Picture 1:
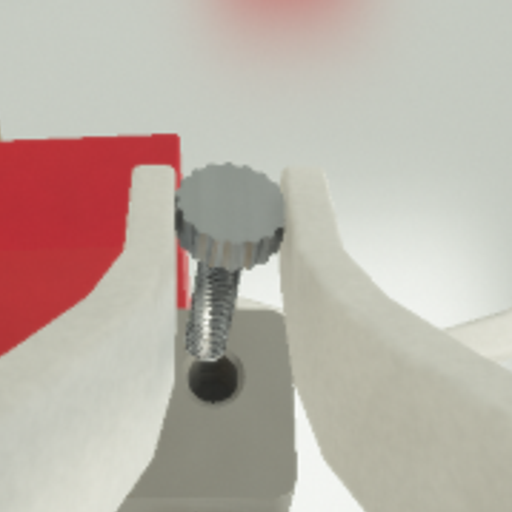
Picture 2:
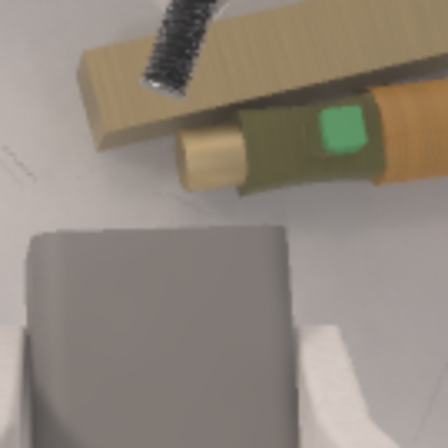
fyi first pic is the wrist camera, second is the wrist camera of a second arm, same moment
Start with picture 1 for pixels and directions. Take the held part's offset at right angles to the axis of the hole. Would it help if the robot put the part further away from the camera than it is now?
Yes
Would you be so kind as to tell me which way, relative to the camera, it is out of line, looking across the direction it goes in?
Toward the camera
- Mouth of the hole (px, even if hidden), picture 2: (182,242)
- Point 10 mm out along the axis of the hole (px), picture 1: (213,343)
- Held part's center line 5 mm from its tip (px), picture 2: (182,31)
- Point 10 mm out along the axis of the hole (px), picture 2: (175,115)
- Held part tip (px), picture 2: (161,91)
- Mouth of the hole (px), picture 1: (212,375)
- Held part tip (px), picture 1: (204,345)
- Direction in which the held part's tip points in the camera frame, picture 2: [-0.33, 0.94, -0.10]
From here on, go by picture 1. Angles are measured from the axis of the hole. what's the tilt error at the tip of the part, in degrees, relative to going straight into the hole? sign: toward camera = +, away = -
+22°
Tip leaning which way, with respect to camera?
Toward the camera.
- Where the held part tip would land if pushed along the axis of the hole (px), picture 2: (170,244)
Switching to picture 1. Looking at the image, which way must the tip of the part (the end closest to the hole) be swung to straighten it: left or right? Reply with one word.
right
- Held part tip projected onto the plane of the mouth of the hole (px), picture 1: (205,384)
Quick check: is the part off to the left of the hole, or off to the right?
It's off to the left.
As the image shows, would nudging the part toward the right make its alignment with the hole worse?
No
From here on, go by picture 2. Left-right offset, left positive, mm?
1 mm
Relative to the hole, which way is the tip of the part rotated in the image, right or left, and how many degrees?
Left, 22 degrees
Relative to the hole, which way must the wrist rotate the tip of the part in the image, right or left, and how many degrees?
Right, 22 degrees
